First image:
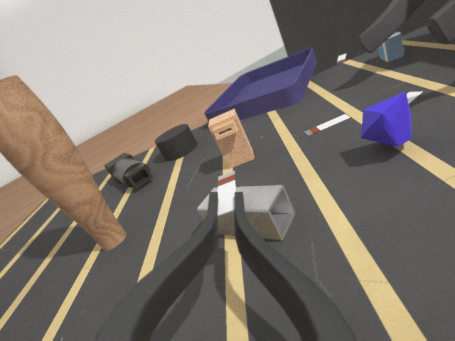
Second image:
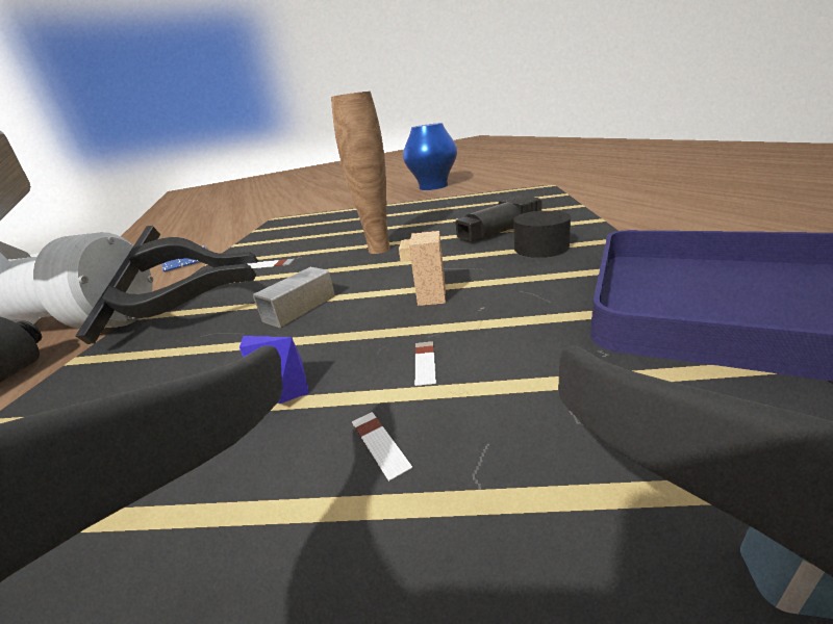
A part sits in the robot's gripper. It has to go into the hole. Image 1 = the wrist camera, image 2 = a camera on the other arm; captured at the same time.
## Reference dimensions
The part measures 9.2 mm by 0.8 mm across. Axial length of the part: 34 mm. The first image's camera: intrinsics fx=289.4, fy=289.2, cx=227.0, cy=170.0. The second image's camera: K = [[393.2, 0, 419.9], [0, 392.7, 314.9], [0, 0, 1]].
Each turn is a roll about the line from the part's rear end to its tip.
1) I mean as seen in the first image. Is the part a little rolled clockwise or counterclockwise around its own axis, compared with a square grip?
counterclockwise
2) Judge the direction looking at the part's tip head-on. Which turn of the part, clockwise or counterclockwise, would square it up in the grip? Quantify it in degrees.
24° counterclockwise
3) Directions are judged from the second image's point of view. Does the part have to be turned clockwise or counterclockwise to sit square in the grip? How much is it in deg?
24° counterclockwise
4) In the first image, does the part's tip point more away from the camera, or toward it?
away
